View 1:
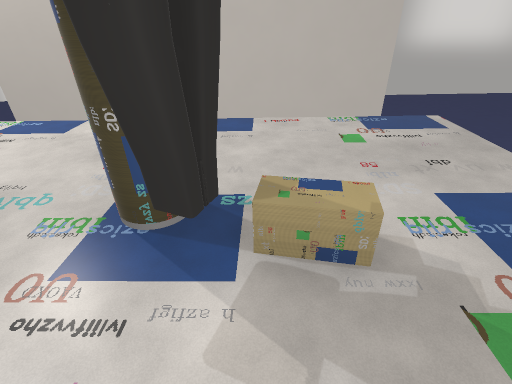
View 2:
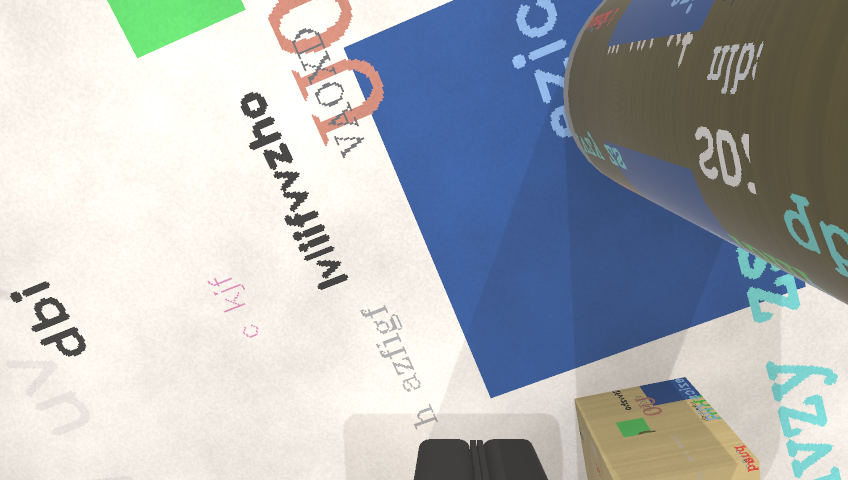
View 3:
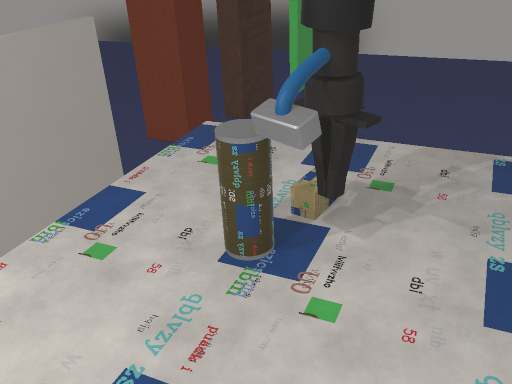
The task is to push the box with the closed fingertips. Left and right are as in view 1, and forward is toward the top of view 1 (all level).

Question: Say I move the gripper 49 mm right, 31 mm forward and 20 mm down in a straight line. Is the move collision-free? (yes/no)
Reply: no
